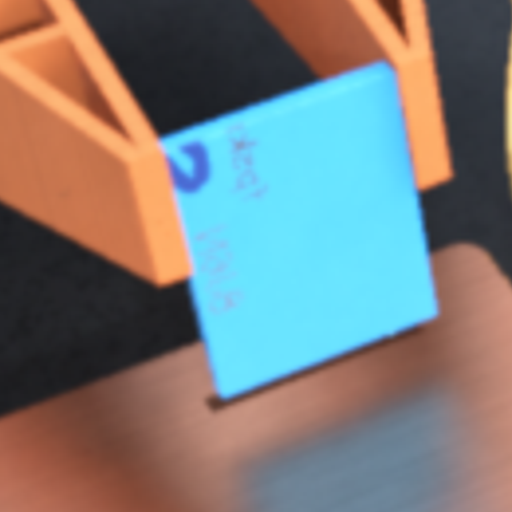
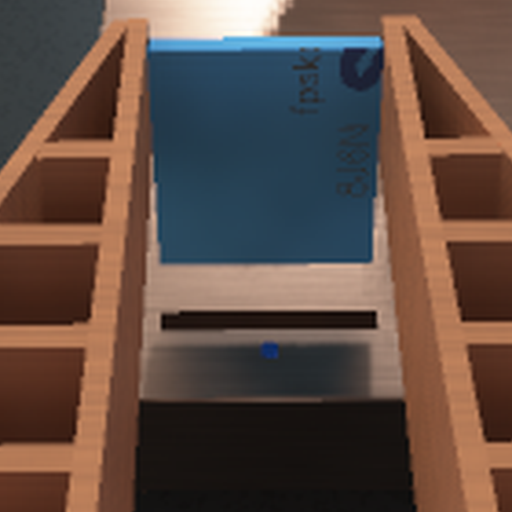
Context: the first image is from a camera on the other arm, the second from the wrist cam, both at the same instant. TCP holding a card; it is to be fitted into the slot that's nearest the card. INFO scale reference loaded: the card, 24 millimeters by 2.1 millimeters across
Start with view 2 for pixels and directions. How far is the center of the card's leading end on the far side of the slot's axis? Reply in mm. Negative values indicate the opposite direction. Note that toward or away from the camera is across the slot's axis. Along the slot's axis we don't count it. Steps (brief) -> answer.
View 2: bottom at (265, 258), slot at (268, 320)
View 1: bottom at (327, 351), slot at (316, 363)
Let g be the gap along the axis, d the offset away from view 2's camera, and s the offset to the right in view 2
s ≈ -0.4 mm
In view 2 it looks 6.6 mm out along the axis: 0.62 g + 0.79 d = 6.6
In view 1 it looks 1.0 mm out along the axis: 0.75 g - 0.64 d - 0.16 s = 1.0
Solving: g = 5.0 mm, d = 4.4 mm
Answer: 4.4
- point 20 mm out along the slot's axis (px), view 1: (284, 218)
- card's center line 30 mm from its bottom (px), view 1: (278, 122)
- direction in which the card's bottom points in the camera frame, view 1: [0.02, 0.70, 0.72]
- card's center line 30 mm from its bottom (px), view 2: (265, 57)
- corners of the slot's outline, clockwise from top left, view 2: (161, 311), (376, 310), (378, 328), (160, 330)
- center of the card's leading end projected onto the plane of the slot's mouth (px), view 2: (265, 288)
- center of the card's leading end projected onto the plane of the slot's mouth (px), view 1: (335, 386)
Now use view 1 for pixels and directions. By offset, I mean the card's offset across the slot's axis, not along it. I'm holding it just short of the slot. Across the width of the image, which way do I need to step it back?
To the left.
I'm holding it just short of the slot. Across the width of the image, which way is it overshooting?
To the right.
